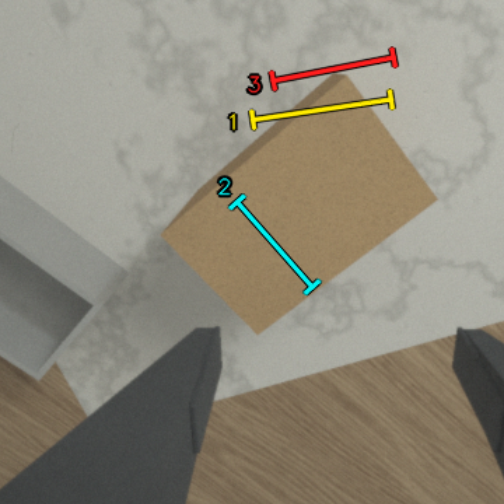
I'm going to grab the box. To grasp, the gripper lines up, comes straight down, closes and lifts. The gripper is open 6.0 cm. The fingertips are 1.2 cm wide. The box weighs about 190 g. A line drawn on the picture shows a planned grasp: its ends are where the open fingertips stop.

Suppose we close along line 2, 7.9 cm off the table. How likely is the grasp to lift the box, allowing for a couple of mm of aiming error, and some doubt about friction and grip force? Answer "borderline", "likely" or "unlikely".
unlikely
